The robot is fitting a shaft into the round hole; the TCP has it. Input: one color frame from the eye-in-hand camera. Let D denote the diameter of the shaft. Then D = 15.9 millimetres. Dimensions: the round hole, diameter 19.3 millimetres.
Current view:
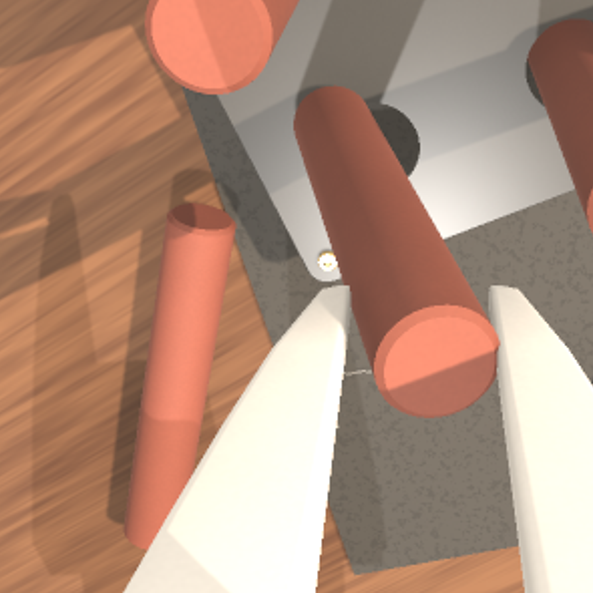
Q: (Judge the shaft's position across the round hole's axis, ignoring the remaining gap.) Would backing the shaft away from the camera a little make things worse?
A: No
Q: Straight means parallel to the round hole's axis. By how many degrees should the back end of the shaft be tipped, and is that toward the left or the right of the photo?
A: 12°, toward the left.
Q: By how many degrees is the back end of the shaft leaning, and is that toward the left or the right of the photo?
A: 12°, toward the right.
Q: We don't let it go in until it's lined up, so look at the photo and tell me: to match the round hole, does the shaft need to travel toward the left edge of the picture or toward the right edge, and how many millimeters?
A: Toward the right edge, 9.4 mm
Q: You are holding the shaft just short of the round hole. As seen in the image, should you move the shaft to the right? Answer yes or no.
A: Yes
